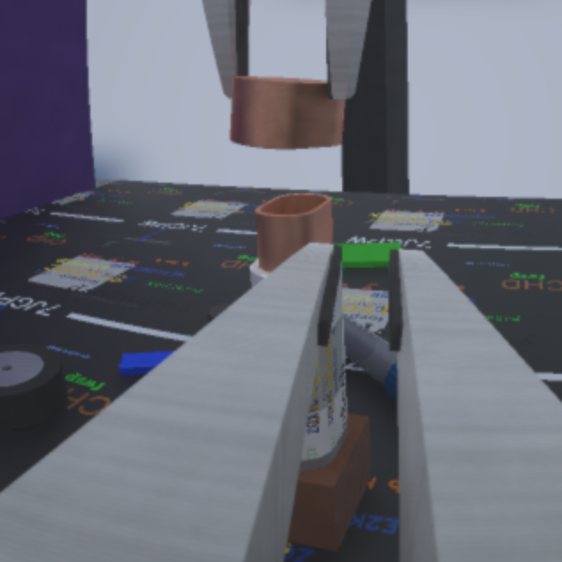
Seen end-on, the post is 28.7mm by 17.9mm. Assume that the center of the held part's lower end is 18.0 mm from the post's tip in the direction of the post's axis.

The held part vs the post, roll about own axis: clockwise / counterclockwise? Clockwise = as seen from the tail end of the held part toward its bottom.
Clockwise

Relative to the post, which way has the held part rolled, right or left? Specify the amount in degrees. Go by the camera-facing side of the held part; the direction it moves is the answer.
Left, 26 deg

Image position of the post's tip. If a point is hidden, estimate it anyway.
(294, 204)

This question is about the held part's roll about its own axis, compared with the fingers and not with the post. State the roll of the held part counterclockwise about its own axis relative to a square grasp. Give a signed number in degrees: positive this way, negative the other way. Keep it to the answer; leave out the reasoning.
-21

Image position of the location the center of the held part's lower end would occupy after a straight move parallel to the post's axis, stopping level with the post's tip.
(289, 201)

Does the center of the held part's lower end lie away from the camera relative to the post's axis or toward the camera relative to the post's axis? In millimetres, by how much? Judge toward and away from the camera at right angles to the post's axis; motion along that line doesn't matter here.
Away, 4 mm

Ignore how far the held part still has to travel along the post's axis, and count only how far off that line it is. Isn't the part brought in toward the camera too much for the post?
No

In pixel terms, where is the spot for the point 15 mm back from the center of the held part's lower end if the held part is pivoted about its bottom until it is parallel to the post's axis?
(285, 90)

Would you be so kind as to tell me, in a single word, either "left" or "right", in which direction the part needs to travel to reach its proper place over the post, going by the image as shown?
right

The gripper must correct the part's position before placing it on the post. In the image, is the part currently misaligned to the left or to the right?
To the left

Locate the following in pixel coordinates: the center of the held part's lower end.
(286, 141)

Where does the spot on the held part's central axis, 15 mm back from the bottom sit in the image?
(290, 91)

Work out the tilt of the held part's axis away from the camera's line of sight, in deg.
82 deg

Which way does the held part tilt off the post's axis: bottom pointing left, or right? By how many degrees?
Left, 6 deg

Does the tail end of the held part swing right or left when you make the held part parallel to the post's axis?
Left
